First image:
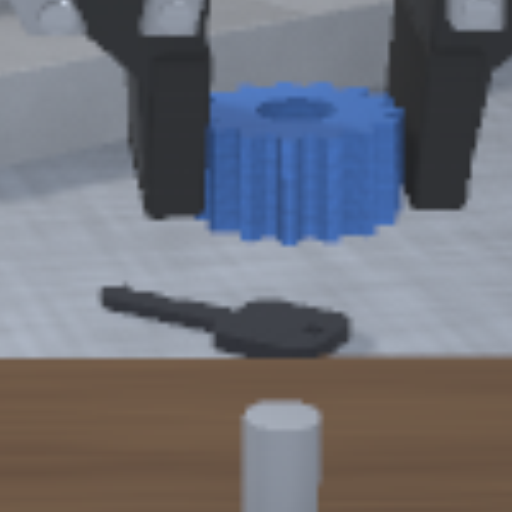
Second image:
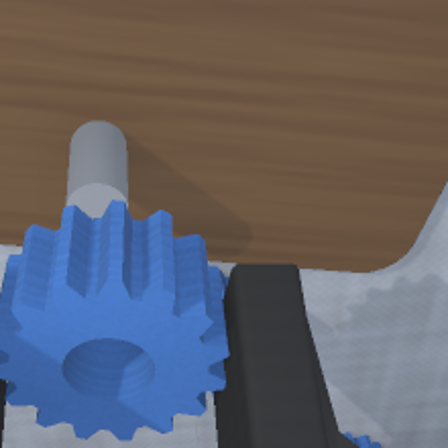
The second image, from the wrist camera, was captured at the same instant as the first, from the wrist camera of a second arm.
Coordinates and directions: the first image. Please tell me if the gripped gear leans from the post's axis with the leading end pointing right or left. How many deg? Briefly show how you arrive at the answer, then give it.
Leading end at (296, 210)
10 mm back along its center line: (296, 142)
If it were straight, that would be at (298, 141)
The difference has a component of 2.2 px left
At about 7.24 px/mm, that's 2.2 / 7.24 = 0.3 mm
Its tail end leans asin(0.3 / 10) = 2° that way, so its leading end points right
Answer: 2° right

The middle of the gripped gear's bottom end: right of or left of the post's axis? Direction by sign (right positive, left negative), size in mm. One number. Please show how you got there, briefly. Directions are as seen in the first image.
Leading end at (296, 210), post at (282, 415)
Gap along the axis ≈ 28.1 mm
Pushed straight on, it lands at (291, 396)
Its miss has a component of 8.1 px right
Scale that way ≈ 7.04 px/mm
Offset = 8.1 / 7.04 = 1.2 mm
Answer: 1.2

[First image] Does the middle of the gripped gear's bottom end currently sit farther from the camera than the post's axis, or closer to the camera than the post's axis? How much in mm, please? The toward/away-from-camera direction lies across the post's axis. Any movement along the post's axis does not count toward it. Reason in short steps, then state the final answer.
The first image: leading end at (296, 210), post at (282, 415)
The second image: leading end at (112, 290), post at (97, 210)
Let g be the gap along the axis, d the offset away from the first image's camera, and s the offset to the right in the first image
s ≈ 1.2 mm
In the first image it looks 28.6 mm out along the axis: 0.92 g + 0.39 d = 28.6
In the second image it looks 10.7 mm out along the axis: 0.58 g - 0.81 d + 0.13 s = 10.7
Solving: g = 28.1 mm, d = 7.1 mm
Answer: 7.1 mm farther
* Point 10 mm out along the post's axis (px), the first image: (284, 349)
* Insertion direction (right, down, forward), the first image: [-0.03, 0.95, 0.33]
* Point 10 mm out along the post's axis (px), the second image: (96, 246)
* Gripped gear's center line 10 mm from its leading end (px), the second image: (109, 343)
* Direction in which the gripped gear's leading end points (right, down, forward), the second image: [0.03, -0.73, 0.69]
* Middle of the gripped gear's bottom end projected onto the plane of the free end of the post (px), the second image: (111, 176)

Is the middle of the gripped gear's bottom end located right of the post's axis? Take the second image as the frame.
Yes

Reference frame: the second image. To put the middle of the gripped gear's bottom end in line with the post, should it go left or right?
Left
